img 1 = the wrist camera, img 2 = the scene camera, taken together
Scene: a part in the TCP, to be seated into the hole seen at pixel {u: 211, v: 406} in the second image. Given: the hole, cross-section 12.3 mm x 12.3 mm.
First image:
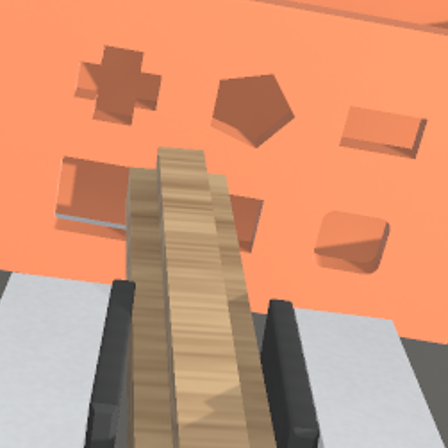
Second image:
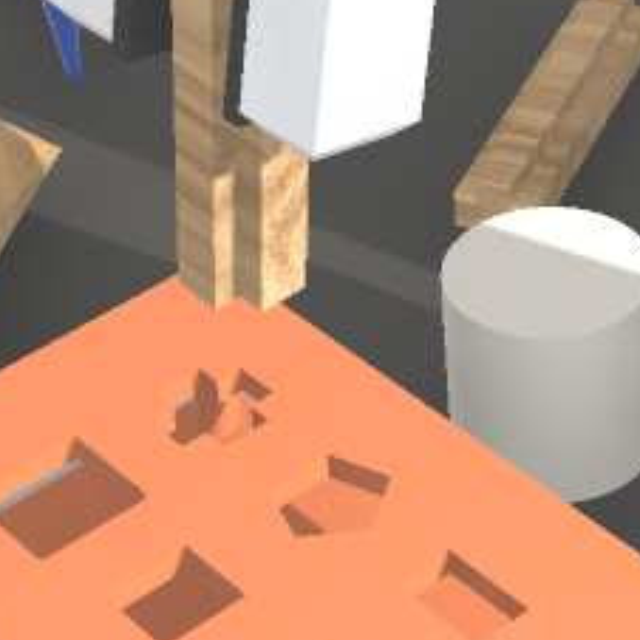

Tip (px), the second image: (243, 274)
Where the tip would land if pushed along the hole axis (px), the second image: (262, 455)

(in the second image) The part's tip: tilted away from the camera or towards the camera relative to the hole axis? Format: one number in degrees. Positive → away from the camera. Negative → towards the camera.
4
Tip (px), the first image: (175, 188)
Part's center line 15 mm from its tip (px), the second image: (242, 155)
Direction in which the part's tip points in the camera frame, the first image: [-0.07, -0.41, 0.91]
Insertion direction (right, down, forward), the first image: [0.04, -0.41, 0.91]
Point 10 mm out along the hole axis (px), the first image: (109, 117)
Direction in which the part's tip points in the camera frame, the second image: [-0.03, 0.83, 0.55]
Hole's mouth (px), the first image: (117, 86)

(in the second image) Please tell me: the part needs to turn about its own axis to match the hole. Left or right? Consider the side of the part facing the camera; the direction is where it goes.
Left

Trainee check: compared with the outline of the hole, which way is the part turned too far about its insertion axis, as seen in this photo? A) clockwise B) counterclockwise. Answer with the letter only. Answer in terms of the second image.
B

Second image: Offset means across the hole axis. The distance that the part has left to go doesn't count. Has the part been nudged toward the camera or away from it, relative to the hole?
Toward it

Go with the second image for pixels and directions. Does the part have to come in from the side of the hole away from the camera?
No
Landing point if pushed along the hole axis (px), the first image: (184, 104)

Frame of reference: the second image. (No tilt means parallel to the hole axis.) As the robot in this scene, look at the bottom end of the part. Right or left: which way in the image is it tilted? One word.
left

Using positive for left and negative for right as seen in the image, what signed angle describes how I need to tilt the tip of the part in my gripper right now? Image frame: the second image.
-4°
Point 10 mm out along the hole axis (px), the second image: (202, 332)

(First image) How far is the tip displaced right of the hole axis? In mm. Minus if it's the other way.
10.1

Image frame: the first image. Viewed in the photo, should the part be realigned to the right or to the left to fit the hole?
Left
